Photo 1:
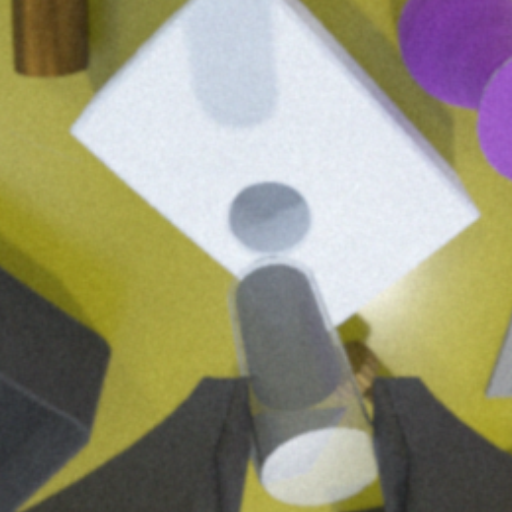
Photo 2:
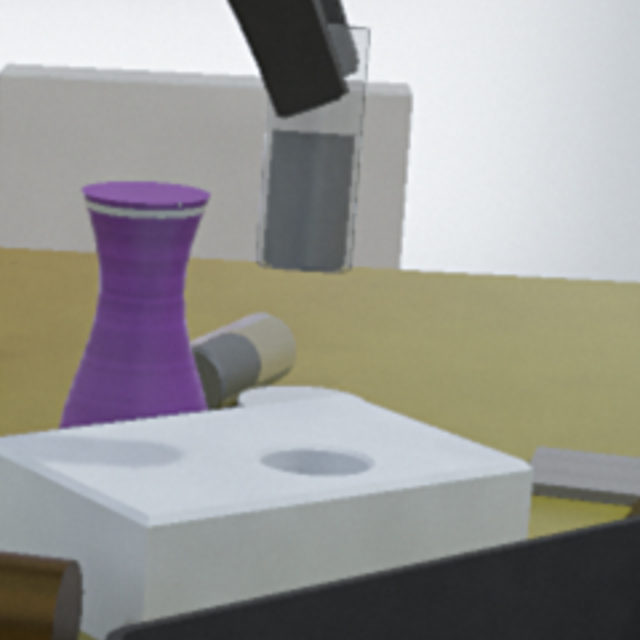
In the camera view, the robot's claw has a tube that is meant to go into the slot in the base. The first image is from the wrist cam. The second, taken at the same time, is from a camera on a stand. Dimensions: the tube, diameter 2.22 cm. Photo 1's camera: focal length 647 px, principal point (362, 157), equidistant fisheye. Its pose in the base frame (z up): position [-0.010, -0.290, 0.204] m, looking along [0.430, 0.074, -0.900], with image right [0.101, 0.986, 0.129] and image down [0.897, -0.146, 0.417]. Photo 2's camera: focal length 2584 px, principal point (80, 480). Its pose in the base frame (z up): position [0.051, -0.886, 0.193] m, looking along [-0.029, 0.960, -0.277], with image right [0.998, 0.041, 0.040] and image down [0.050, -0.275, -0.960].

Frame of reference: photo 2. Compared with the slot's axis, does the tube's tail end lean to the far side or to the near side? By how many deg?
8° to the far side
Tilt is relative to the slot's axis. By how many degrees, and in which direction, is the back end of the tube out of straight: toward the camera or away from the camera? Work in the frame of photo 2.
8°, away from the camera
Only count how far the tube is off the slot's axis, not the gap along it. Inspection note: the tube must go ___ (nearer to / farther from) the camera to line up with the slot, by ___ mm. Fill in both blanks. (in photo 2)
Nearer to, 1 mm
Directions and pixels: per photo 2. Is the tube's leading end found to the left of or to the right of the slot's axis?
left
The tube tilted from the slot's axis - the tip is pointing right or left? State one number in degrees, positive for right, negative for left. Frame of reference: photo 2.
-1
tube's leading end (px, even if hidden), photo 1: (272, 291)
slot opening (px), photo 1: (269, 220)
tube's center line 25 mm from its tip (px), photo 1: (291, 360)
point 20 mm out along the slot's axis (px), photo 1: (269, 256)
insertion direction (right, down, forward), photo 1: [-0.13, -0.42, 0.90]
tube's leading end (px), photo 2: (303, 269)
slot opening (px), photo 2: (315, 459)
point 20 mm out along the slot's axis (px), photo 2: (320, 376)
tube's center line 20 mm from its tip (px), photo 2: (310, 181)
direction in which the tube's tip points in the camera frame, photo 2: [-0.07, 0.99, 0.14]
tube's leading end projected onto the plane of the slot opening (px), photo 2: (291, 456)
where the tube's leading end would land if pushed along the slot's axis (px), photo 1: (271, 203)
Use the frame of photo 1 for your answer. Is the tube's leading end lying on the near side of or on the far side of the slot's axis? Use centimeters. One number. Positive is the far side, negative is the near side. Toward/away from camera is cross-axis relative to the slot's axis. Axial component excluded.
-0.6
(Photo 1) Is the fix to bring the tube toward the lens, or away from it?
Away from the lens, 6 mm.
